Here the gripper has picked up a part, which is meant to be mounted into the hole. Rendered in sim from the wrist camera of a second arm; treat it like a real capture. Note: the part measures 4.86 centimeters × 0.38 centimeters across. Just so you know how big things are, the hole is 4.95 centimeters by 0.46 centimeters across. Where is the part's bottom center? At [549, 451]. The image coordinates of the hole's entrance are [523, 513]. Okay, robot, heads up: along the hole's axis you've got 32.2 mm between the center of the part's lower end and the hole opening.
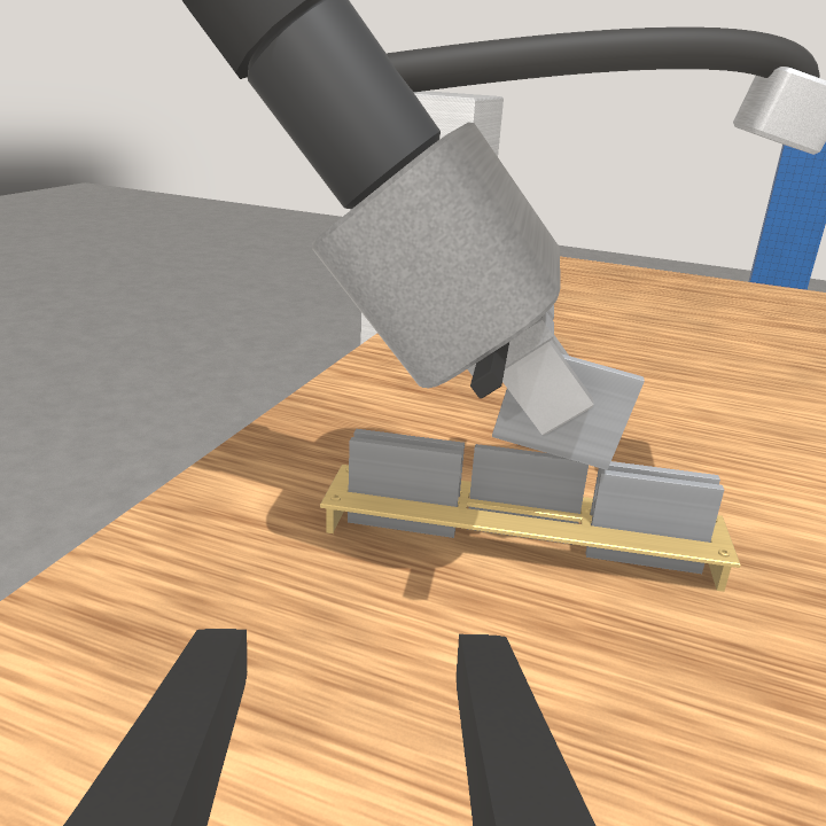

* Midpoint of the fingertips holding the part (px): [568, 413]
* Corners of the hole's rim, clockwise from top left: [467, 502], [581, 518], [581, 524], [466, 508]
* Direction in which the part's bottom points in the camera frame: [-0.22, 0.85, 0.48]
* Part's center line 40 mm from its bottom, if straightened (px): [562, 360]
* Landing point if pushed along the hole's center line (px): [539, 517]

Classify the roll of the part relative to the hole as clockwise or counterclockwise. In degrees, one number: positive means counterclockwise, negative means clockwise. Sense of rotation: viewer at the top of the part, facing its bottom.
0

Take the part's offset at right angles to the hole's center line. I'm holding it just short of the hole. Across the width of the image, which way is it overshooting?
To the right.

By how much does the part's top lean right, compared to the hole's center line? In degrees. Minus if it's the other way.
10

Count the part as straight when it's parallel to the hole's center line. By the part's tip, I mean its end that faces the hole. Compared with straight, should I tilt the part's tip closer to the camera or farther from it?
Closer to the camera.

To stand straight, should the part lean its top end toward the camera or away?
away
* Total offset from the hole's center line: 7.0 mm
